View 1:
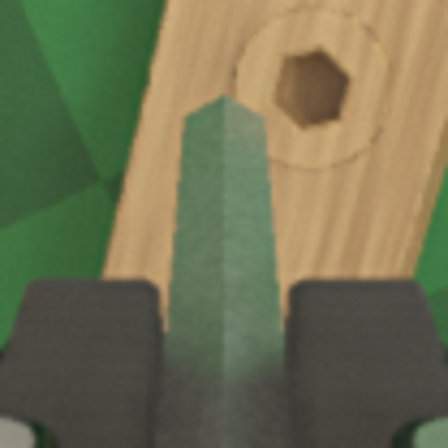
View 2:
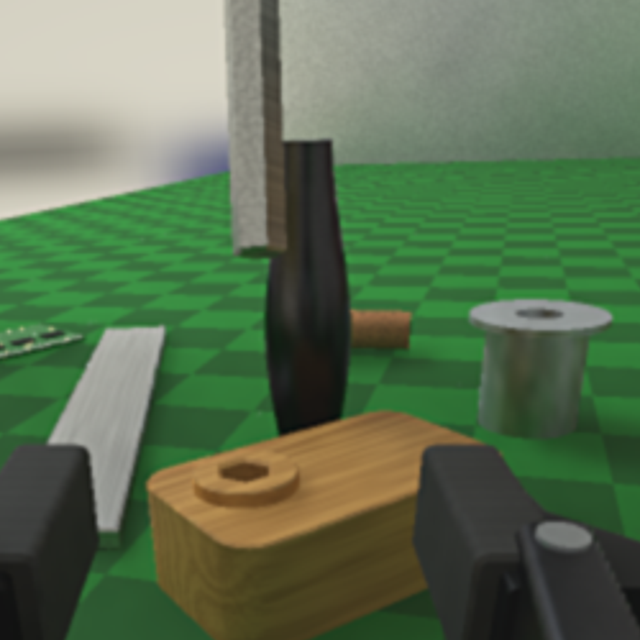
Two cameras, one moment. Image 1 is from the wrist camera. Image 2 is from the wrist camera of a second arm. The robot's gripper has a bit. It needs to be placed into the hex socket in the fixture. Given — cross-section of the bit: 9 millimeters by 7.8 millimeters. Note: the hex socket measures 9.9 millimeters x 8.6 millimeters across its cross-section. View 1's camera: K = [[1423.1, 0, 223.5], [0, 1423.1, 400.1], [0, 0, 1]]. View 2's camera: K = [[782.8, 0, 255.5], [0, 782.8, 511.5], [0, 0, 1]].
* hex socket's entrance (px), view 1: (309, 89)
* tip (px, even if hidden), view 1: (224, 138)
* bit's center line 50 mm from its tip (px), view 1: (224, 369)
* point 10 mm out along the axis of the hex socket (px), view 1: (293, 90)
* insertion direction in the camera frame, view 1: [0.24, -0.21, 0.95]
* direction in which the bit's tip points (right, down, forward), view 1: [0.00, -0.47, 0.88]
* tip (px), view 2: (259, 254)
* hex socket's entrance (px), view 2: (245, 469)
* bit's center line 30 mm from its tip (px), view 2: (253, 60)
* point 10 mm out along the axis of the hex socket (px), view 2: (242, 417)
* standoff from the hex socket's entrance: 37.0 mm
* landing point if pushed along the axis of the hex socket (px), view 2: (266, 463)
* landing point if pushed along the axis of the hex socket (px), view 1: (298, 125)

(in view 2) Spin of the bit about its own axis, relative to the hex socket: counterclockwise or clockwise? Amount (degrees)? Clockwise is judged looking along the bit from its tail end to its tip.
counterclockwise, 13 deg

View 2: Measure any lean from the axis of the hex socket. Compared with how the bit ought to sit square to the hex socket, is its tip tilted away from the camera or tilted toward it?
Toward it

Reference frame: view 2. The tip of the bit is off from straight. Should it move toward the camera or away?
away

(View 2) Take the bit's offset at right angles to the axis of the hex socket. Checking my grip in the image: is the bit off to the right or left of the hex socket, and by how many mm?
Right, 3.9 mm

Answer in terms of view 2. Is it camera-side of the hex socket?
No.

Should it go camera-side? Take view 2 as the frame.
Yes.

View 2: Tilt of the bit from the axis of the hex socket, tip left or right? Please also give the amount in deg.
0 deg

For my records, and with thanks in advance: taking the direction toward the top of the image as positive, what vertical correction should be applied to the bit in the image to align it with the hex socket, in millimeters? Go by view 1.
+4.3 mm

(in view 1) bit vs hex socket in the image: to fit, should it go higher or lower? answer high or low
high

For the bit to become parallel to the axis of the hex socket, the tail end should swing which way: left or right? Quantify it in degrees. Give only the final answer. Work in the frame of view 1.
left, 14 deg

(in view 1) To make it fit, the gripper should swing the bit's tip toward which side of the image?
Right
